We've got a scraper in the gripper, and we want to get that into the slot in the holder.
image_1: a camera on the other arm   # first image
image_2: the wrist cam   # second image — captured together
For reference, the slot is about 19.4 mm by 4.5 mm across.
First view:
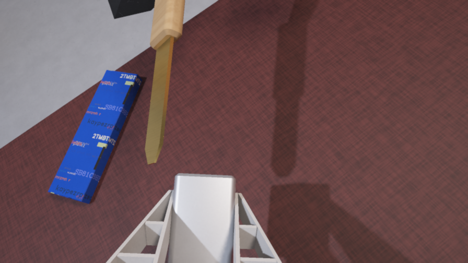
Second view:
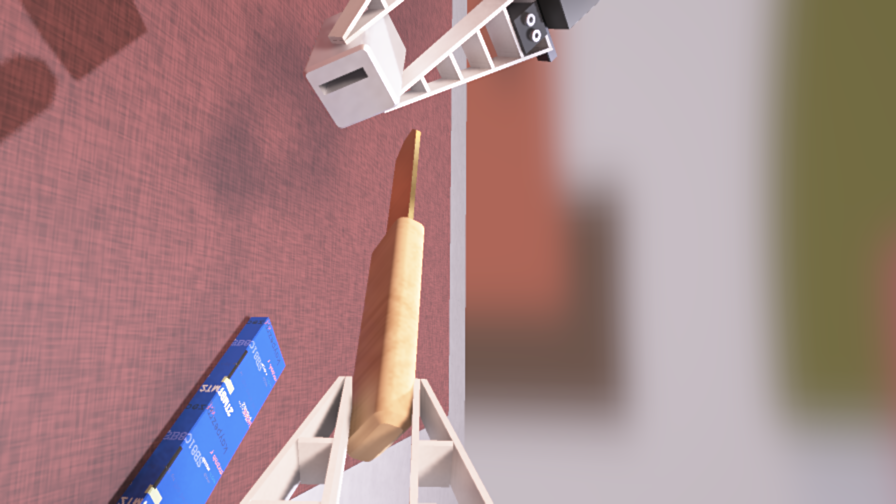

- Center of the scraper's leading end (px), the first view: (151, 163)
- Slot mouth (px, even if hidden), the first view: (215, 178)
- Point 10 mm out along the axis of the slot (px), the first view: (216, 159)
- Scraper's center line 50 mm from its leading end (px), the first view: (162, 65)
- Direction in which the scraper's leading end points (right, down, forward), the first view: [-0.04, 0.96, -0.27]
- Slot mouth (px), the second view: (343, 81)
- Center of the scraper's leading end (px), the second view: (409, 135)
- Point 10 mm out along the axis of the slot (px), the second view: (339, 94)
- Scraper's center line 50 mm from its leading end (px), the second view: (400, 214)
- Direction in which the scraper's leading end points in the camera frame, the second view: [0.01, -0.68, 0.74]
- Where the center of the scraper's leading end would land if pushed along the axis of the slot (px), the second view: (409, 130)
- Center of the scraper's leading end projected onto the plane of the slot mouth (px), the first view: (150, 171)
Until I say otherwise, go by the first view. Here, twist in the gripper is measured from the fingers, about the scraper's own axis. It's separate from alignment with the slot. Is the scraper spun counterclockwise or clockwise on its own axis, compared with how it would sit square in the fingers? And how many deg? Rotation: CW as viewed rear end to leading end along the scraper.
Clockwise, 28°
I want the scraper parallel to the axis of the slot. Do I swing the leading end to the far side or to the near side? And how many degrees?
0°
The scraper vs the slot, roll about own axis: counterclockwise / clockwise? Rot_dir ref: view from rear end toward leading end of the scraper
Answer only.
Counterclockwise
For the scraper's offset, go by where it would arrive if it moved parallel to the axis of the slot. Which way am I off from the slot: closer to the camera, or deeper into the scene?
Closer to the camera.
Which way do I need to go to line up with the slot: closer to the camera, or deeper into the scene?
Deeper into the scene.
